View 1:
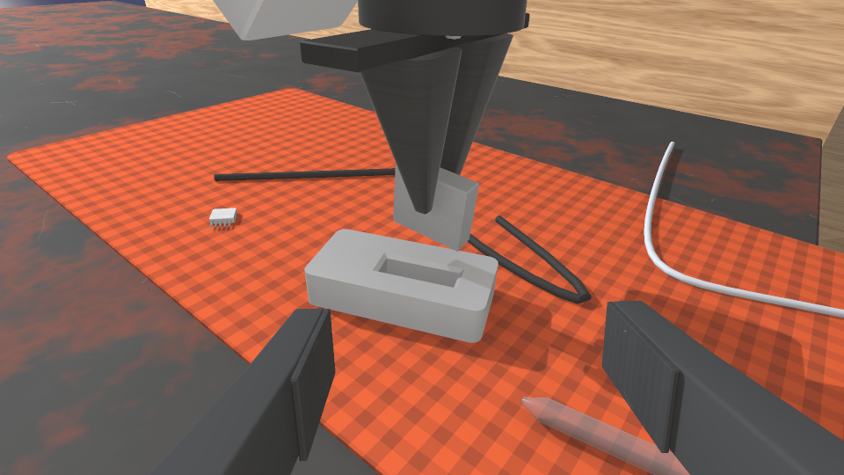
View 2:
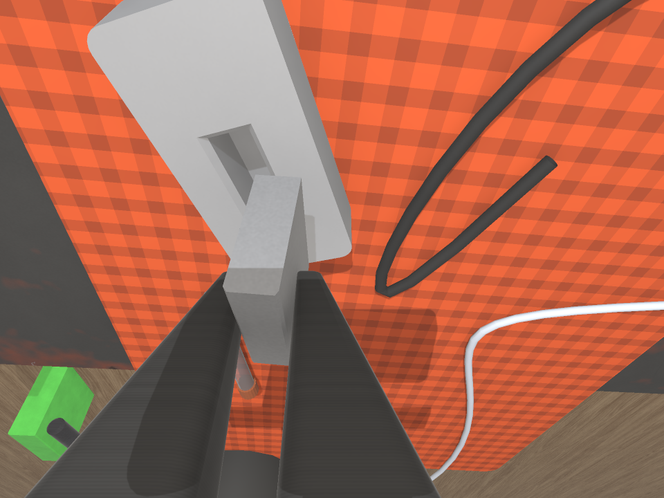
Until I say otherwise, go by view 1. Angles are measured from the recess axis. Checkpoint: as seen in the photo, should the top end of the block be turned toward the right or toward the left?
left
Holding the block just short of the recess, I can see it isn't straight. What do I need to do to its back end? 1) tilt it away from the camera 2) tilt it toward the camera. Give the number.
1
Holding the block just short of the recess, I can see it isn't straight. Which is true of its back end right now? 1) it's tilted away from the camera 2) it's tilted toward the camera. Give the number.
2
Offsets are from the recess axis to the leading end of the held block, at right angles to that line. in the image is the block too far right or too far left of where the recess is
too far right
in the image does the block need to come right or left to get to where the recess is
left
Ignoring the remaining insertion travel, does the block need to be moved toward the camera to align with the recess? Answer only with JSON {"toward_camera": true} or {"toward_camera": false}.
{"toward_camera": true}
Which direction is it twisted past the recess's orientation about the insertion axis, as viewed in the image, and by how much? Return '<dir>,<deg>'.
clockwise,15.9
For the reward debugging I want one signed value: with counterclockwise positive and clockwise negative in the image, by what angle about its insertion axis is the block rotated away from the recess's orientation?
-15.9°
